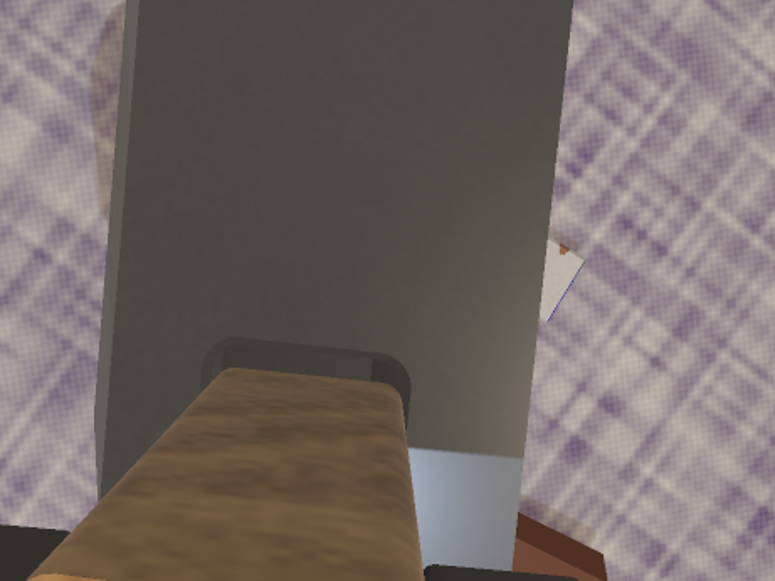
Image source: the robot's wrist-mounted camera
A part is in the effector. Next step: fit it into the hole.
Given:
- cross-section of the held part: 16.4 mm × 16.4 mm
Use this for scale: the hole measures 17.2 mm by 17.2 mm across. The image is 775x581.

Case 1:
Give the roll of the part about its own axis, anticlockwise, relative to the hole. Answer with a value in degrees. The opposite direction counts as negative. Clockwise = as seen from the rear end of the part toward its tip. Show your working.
Across its tip, its midline runs from (208, 460) to (398, 482)
Matched to the hole, that would run from (208, 457) to (398, 485)
So it's rolled about 2° anticlockwise
Final answer: 2
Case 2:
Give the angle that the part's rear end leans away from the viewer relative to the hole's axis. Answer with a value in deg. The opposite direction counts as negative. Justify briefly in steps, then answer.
If it were straight, the part would be seen about 23° from end-on
It's seen about 13° from end-on
Its rear end leans 23 - 13 = 10° toward the viewer, so its tip points away from the viewer
Final answer: -10
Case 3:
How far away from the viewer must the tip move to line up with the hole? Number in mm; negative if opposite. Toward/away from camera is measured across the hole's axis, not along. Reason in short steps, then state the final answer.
Tip at (302, 471), hole at (299, 446)
Gap along the axis ≈ 5.5 mm
Pushed straight in, it lands at (301, 446)
Its miss has a component of 0.2 px away from the viewer
Scale that way ≈ 10.64 px/mm
Offset = 0.2 / 10.64 = 0.0 mm
Final answer: 0.0
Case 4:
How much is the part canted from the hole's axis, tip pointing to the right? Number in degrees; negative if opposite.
4
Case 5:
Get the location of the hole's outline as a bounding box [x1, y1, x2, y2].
[198, 344, 402, 547]
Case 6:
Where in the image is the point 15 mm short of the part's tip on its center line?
(288, 517)
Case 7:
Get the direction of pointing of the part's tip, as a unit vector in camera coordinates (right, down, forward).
[0.17, 0.11, 0.98]
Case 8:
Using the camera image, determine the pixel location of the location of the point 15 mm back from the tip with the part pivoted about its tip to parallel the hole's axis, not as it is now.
(303, 555)
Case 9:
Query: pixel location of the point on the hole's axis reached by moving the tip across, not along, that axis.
(299, 471)
